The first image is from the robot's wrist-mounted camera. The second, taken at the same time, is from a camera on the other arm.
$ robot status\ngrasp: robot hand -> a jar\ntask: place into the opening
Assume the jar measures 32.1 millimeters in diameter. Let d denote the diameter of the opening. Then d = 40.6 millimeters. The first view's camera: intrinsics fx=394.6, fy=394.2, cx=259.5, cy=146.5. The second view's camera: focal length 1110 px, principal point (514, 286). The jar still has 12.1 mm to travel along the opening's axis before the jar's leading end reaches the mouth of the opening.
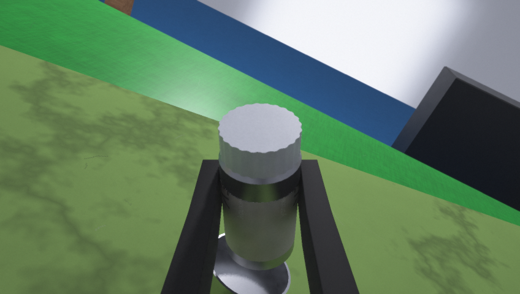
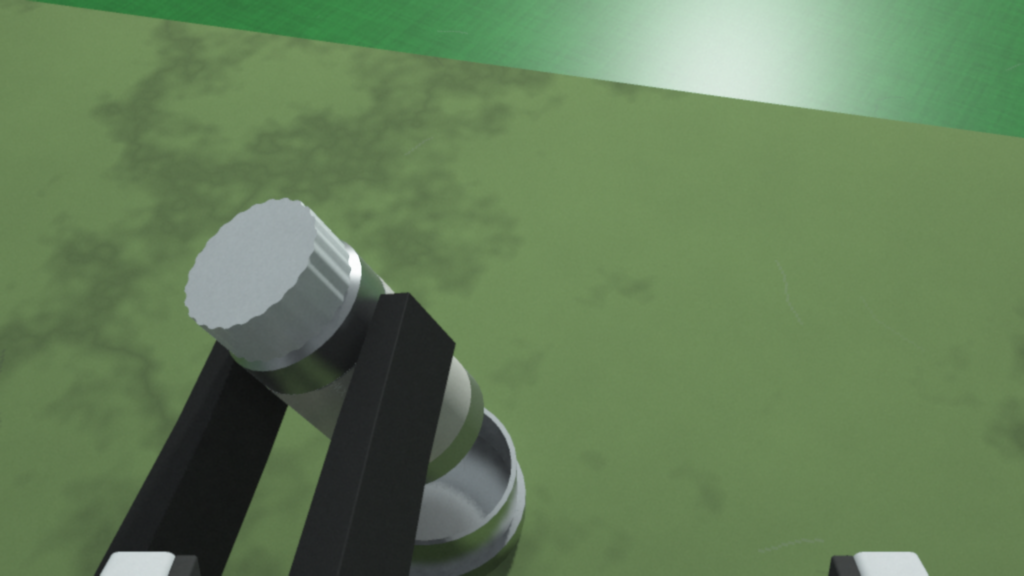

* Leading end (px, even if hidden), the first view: (260, 243)
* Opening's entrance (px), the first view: (250, 264)
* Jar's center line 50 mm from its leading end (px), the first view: (260, 164)
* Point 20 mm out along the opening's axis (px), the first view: (266, 234)
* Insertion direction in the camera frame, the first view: [-0.39, 0.81, 0.44]
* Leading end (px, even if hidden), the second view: (427, 428)
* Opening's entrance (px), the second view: (427, 465)
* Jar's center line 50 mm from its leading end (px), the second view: (305, 314)
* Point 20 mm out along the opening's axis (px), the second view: (421, 416)
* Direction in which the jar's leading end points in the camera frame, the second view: [0.44, 0.56, 0.71]
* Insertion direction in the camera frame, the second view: [0.02, 0.67, 0.74]
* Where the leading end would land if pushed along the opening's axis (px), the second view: (430, 457)
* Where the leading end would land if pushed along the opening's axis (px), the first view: (250, 260)
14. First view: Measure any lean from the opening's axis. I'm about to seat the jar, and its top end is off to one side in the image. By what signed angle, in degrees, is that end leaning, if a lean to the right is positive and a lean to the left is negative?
-17°
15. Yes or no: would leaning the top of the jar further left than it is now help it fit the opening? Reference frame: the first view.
no
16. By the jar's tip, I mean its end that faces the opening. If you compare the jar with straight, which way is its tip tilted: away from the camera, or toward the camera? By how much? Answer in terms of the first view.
Away from the camera, 19 degrees
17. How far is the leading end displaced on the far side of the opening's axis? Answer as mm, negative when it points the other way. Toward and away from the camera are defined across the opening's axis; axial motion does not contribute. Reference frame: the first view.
2.1
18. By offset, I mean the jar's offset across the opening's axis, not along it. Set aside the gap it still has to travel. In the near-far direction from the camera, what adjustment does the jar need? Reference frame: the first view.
Move it nearer the camera.
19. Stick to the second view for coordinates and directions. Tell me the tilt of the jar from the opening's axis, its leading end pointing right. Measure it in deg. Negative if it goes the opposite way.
25
